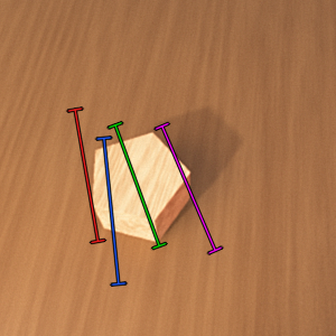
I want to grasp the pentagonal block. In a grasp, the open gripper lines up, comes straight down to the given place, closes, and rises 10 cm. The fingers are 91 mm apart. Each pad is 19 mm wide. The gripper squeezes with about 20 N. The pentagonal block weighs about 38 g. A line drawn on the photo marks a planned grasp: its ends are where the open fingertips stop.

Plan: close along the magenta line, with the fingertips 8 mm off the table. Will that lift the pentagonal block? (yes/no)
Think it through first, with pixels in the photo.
Open fingertips: (162, 126) and (215, 250)
Way in: clear.
The fingers overlap it by 24 mm from their tips.
They meet a corner or a slope.
That's too steep for friction to hold.
Answer: no
